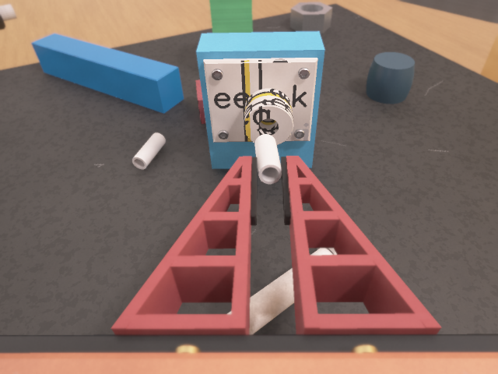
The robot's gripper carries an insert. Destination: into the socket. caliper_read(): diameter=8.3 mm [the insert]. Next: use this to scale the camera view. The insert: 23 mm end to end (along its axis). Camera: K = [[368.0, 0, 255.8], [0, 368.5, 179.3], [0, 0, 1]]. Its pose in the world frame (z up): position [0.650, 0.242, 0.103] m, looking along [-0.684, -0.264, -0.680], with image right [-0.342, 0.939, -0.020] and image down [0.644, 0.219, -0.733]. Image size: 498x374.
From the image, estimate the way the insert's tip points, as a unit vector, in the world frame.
[-0.91, -0.39, -0.17]
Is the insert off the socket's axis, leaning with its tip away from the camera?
yes
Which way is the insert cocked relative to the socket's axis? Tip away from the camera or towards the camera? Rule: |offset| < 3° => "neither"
away
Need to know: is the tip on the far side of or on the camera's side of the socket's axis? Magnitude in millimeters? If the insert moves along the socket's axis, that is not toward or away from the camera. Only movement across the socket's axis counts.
camera's side, 3 mm
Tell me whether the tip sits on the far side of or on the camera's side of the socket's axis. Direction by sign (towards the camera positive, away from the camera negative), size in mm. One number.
3
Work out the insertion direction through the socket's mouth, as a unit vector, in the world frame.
[-0.94, -0.34, 0.00]
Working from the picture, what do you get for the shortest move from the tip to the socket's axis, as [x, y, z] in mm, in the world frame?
[-0.5, 1.5, -2.9]
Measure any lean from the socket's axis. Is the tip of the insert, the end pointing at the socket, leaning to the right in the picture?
No
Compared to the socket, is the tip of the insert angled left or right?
Left.
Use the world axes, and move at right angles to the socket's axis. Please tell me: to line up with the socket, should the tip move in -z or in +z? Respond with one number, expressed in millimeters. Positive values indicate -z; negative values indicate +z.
3
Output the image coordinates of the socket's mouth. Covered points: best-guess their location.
(268,127)
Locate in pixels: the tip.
(265,143)
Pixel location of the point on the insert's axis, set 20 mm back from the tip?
(269,170)
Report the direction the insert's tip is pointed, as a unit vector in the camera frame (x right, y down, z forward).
[-0.05, -0.54, 0.84]
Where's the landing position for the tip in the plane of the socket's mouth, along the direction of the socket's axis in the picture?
(264,121)
